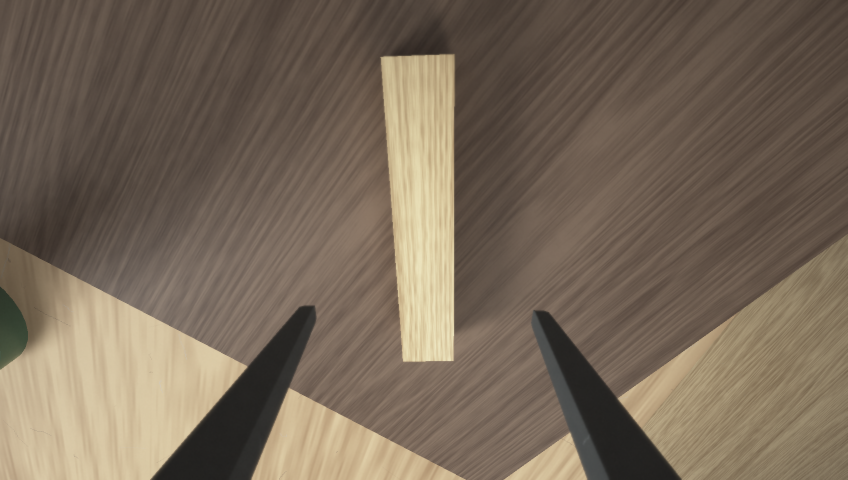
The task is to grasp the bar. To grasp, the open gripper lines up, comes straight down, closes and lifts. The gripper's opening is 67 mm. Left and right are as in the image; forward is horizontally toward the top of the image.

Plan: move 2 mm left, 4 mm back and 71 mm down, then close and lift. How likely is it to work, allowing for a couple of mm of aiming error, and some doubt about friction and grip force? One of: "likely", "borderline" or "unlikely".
borderline

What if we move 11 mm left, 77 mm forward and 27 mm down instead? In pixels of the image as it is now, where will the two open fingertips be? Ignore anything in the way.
[269, 36] and [503, 40]

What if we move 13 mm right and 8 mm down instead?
[362, 296] and [566, 301]

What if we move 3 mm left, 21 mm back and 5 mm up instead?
[309, 376] and [518, 381]

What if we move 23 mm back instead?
[324, 368] and [523, 373]
